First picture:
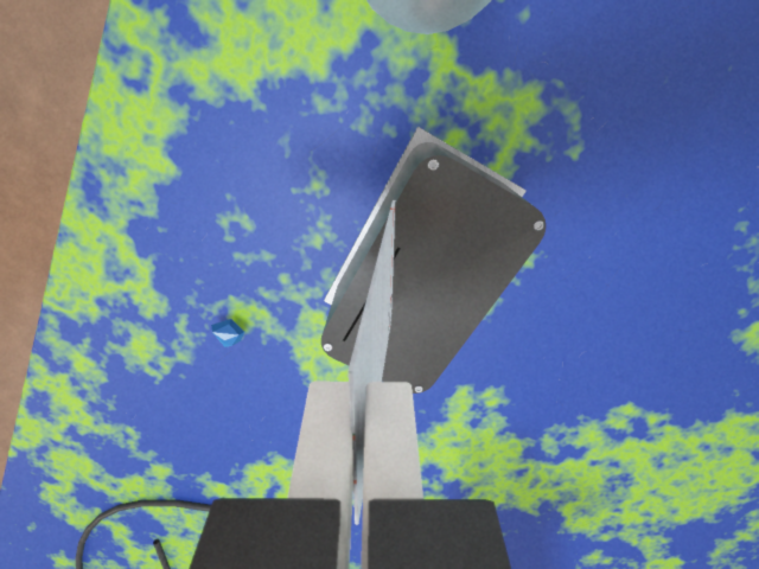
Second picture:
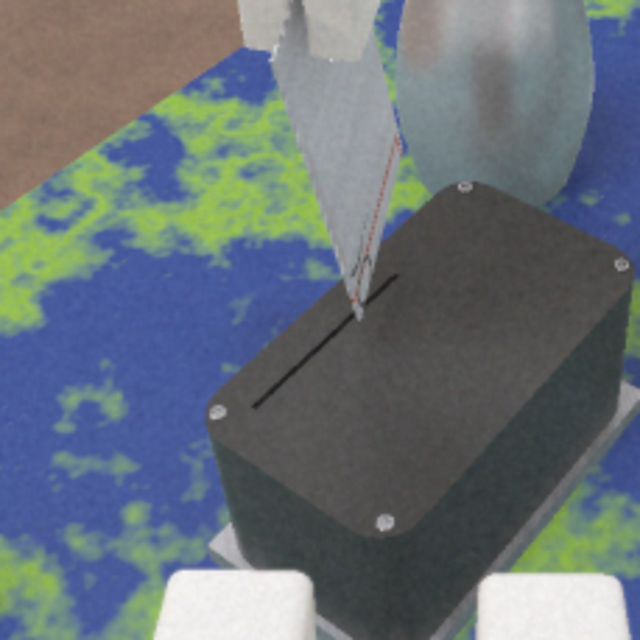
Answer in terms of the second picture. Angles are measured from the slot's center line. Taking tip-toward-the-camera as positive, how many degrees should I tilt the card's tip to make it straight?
7 degrees

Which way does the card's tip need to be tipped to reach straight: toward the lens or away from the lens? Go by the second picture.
Toward the lens, by 7°.

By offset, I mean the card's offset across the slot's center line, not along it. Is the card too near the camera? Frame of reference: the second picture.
No

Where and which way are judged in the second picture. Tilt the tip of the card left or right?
Left

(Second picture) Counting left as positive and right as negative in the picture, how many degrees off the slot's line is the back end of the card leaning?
7°

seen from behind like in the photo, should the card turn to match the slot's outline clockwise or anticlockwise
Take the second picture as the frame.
clockwise

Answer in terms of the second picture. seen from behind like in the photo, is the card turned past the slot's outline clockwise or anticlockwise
anticlockwise

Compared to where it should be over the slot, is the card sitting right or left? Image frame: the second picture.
right
